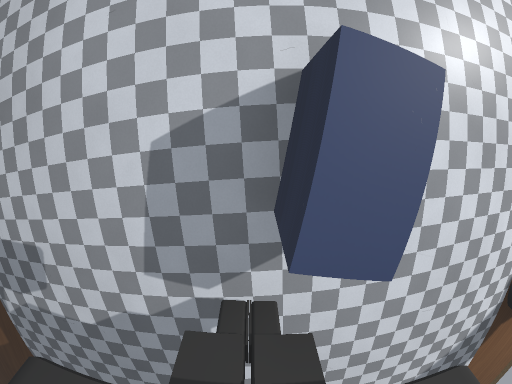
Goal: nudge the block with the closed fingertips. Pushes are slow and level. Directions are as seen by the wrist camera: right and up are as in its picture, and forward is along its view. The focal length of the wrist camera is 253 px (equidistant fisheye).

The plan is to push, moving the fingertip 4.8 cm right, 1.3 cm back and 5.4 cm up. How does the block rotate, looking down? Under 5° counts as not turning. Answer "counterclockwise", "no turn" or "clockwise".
counterclockwise
